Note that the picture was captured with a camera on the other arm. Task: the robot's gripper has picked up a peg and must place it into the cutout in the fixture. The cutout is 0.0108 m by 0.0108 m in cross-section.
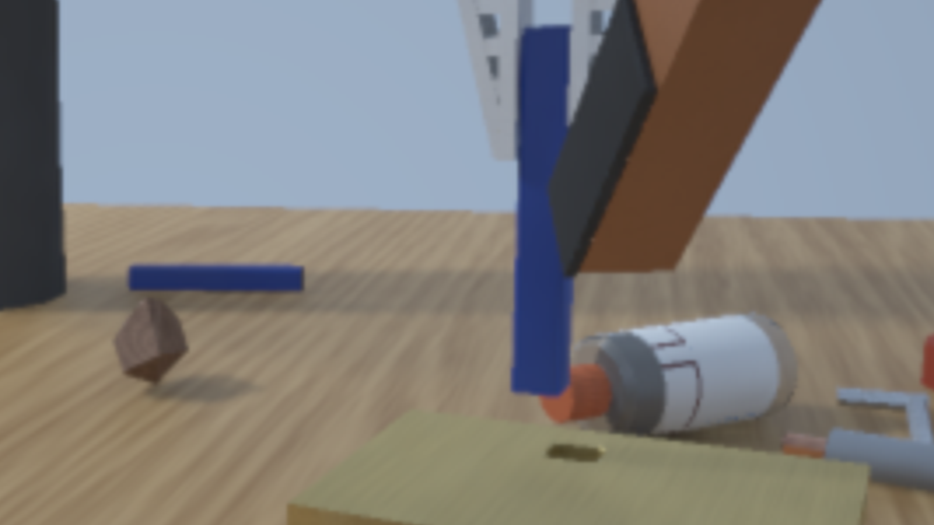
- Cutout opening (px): (574, 451)
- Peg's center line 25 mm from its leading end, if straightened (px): (544, 270)
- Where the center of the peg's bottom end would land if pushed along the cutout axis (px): (537, 450)

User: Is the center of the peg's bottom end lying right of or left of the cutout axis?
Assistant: Left

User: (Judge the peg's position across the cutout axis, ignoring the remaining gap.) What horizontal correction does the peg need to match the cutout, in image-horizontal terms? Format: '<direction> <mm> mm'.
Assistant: right 7 mm
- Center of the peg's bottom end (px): (540, 388)
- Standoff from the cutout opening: 14 mm
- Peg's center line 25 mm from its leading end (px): (544, 271)
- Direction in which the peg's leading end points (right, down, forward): [0.04, 0.97, 0.26]

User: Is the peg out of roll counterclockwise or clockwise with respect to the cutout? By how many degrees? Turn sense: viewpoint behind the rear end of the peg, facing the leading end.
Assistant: Can't tell exactly from this view: somewhere between 28.0° clockwise and 5.0° counterclockwise. A closer look or another angle would help.

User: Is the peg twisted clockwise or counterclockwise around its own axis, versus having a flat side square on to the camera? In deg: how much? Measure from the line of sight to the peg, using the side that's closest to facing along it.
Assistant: Unclear from this view: somewhere between 37.0° clockwise and 5.0° clockwise. A closer look or another angle would help.
